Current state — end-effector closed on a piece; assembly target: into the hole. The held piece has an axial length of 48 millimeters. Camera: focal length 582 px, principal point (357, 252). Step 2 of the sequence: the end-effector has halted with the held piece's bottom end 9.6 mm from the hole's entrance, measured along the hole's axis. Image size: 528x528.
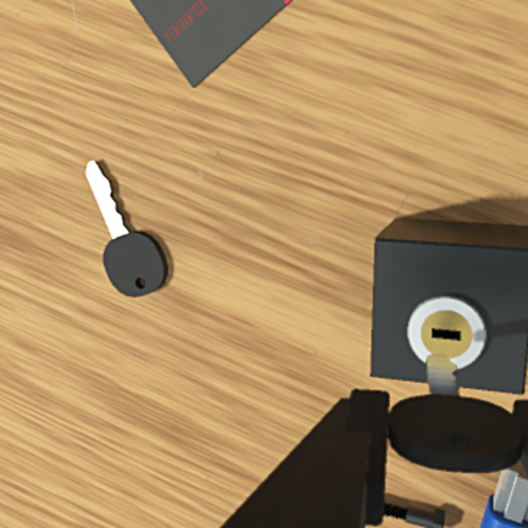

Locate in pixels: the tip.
(440, 356)

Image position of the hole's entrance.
(446, 334)

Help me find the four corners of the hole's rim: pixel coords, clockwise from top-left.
(431, 328), (461, 330), (460, 340), (431, 337)

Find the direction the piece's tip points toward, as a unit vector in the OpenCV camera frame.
[0.08, -0.16, 0.98]

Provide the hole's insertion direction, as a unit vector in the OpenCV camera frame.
[0.22, -0.21, 0.95]

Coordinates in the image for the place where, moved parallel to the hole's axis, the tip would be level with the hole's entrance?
(443, 342)

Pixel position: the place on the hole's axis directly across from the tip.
(443, 348)

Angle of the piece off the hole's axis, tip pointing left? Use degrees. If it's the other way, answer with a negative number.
8

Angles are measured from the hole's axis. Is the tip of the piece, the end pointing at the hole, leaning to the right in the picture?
No

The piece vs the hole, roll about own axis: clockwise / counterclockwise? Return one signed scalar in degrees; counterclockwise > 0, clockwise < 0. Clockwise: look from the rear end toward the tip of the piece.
0

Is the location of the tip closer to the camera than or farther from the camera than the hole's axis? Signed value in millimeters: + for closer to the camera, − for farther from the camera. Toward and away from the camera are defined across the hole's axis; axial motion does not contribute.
-2.1

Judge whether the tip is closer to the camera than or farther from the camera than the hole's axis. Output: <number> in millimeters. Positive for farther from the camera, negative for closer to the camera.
2.1

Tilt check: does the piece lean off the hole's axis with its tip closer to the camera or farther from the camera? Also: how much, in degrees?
farther, 4°

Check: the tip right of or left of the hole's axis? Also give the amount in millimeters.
left, 0.3 mm

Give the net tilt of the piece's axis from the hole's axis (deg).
9°

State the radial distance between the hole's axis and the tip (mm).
2.2 mm
